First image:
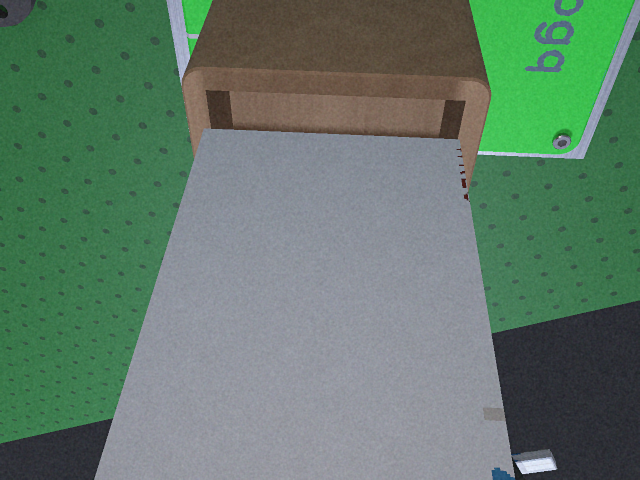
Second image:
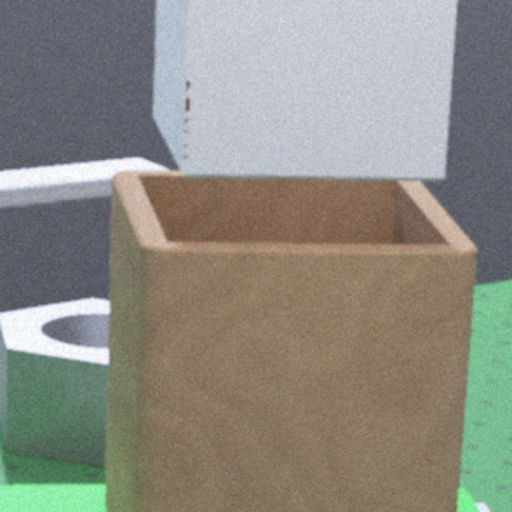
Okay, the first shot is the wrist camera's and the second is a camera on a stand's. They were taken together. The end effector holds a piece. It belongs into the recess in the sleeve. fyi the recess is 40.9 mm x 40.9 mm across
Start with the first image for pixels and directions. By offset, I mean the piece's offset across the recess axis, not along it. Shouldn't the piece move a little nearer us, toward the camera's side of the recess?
No

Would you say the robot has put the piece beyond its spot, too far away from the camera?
No

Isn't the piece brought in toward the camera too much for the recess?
Yes
